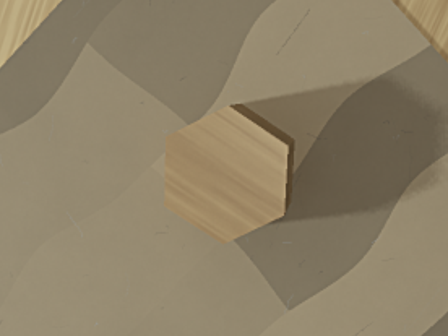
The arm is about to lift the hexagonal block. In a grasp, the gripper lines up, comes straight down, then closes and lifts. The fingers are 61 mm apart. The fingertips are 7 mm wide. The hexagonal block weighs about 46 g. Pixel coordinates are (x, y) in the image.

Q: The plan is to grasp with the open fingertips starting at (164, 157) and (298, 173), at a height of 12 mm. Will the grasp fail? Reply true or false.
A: false
